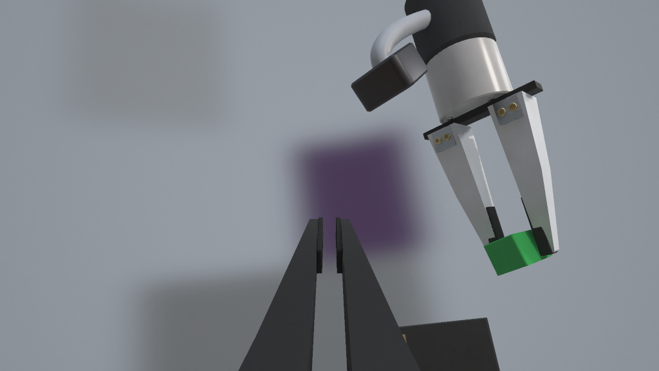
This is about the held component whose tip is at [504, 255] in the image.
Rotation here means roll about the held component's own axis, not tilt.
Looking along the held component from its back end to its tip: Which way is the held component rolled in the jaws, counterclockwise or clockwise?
Clockwise
